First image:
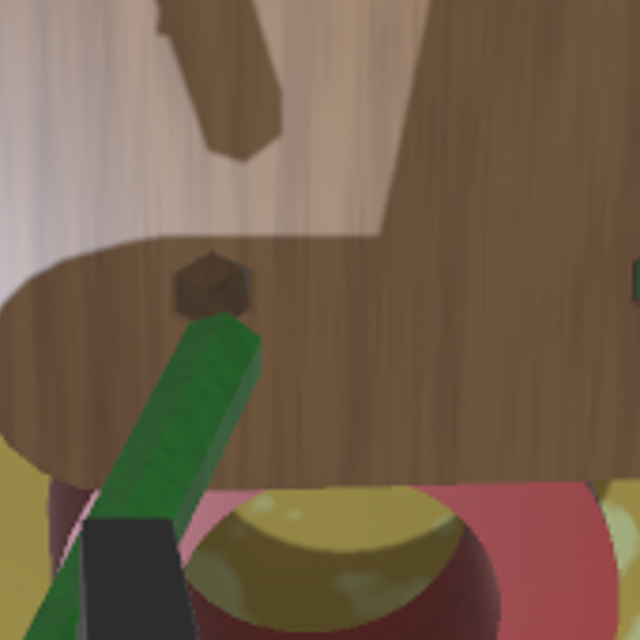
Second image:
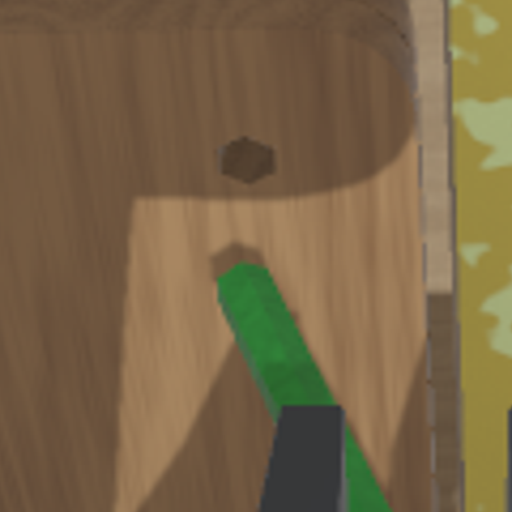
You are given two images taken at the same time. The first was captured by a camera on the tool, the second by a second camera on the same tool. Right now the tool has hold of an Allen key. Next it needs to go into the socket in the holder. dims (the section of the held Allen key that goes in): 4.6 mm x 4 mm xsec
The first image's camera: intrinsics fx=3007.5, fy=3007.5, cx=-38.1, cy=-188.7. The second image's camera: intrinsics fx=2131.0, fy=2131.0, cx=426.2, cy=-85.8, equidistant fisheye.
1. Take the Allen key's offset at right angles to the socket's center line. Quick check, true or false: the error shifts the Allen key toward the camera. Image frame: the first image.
True
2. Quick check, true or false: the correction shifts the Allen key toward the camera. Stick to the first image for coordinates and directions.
False
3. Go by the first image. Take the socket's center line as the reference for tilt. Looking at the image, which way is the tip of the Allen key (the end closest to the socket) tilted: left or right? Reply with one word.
right
